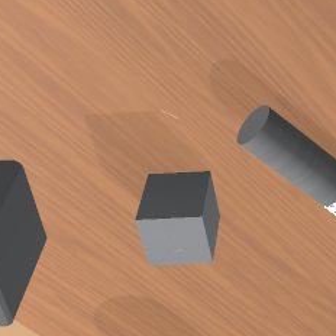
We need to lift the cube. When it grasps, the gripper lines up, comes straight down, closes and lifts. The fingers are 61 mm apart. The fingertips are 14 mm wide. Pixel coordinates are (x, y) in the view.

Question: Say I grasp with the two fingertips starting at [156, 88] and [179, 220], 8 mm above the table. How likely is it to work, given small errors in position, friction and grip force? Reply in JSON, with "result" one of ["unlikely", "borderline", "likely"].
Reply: {"result": "unlikely"}
